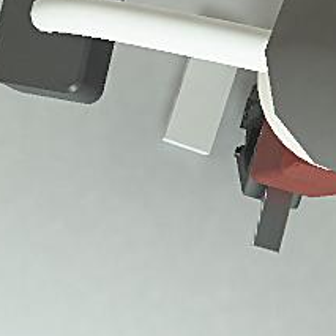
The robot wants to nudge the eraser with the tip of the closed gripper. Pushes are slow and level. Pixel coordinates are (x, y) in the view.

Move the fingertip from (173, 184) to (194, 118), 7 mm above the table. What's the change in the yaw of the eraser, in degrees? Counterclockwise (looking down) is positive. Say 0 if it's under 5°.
0
